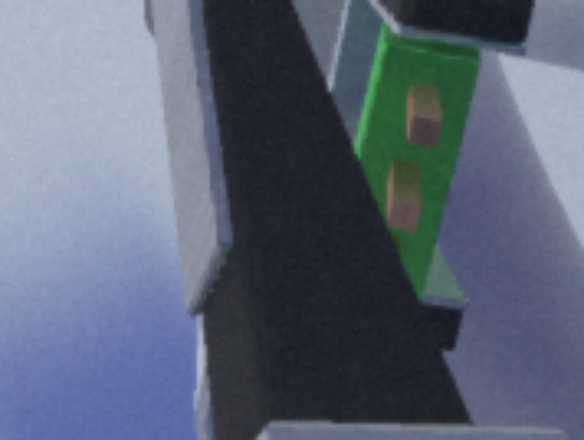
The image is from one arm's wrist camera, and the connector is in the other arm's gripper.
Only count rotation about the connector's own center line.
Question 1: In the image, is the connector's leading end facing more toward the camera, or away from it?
toward
